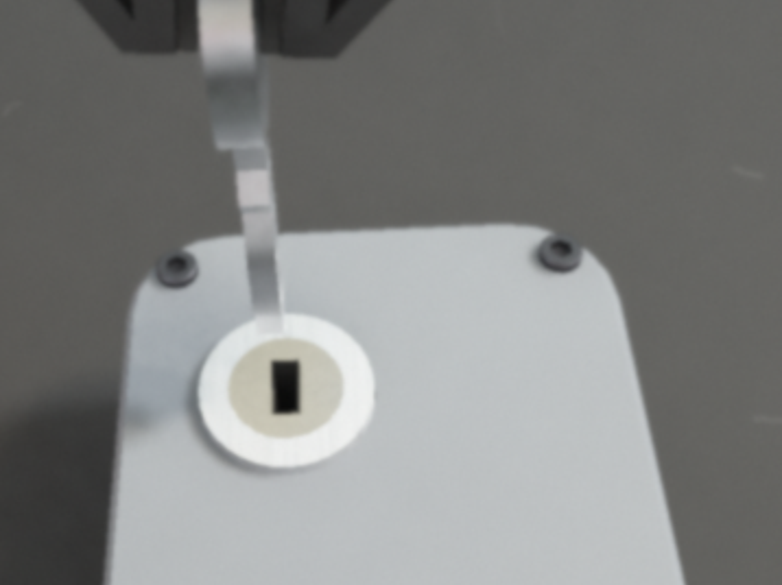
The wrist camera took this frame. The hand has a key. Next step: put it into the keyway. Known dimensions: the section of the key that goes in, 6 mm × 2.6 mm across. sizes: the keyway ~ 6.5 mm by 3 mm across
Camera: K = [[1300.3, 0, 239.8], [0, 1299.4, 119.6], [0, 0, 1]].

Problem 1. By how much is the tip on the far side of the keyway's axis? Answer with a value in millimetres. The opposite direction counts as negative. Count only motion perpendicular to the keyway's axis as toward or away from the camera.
-1
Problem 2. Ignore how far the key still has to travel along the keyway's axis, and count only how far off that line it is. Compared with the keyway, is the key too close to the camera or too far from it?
Too close
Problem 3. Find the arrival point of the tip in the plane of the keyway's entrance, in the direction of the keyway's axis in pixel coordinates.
x=279, y=397
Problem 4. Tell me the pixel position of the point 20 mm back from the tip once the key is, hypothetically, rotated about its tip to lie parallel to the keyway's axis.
x=255, y=190
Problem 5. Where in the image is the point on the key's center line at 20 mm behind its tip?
x=254, y=180
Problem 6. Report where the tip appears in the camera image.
x=271, y=326
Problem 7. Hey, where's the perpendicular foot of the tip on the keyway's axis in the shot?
x=277, y=315
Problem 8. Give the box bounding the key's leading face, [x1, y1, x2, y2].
[257, 318, 284, 334]
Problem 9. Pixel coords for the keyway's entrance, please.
x=285, y=386
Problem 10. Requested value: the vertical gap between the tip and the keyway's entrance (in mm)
13
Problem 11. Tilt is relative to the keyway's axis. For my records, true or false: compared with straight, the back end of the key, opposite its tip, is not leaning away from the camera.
False
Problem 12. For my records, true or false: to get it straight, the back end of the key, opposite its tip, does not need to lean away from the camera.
True
